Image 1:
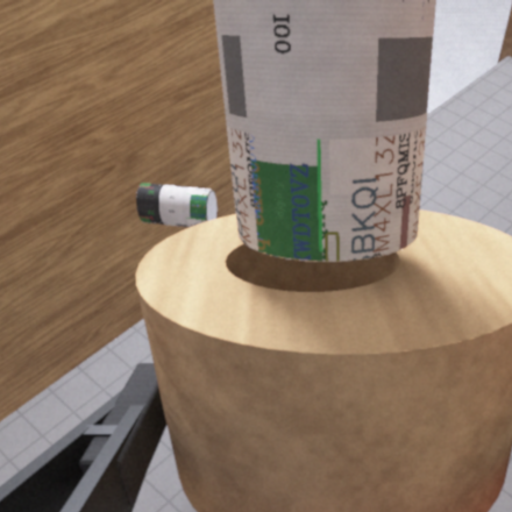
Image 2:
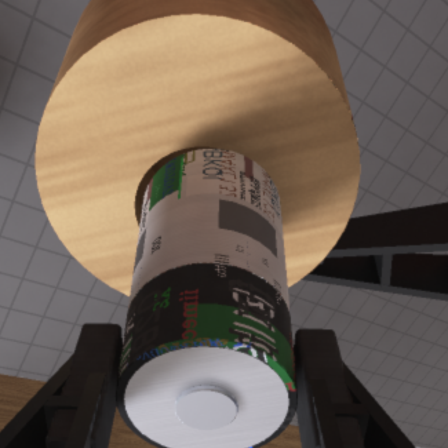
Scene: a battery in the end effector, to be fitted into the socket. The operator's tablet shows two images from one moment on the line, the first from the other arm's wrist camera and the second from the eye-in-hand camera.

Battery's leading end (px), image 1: x=328, y=231
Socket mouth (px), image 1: x=313, y=257
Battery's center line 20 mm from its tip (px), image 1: x=326, y=109
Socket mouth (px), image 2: x=202, y=211
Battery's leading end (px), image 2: x=211, y=212
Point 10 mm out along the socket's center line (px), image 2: x=201, y=234
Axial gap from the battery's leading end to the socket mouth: 6.0 mm
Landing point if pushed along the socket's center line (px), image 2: x=212, y=198
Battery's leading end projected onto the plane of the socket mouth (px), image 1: x=328, y=263
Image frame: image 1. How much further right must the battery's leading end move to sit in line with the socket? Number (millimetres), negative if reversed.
-3.0
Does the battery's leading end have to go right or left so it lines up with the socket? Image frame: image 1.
Left
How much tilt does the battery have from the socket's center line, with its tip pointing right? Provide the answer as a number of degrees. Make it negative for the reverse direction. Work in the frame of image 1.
0
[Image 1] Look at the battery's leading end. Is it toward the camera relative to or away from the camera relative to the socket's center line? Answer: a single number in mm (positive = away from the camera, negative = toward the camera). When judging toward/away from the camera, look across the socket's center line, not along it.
-3.0
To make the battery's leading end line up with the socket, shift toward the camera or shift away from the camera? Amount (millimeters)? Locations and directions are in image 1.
3.0 mm away
